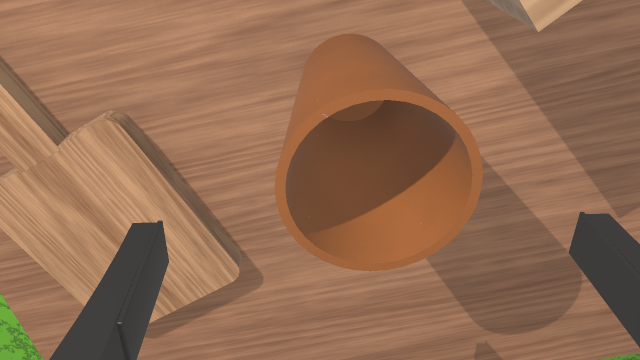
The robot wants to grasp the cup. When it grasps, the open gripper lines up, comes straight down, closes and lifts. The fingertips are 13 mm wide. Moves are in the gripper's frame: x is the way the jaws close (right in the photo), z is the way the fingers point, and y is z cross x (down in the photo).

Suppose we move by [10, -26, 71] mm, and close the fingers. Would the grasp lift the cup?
No

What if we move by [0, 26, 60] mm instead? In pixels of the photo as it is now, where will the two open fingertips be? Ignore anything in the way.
[209, 203] and [484, 198]

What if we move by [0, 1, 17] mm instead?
[179, 209] and [544, 202]

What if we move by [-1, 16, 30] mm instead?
[191, 227] and [516, 221]
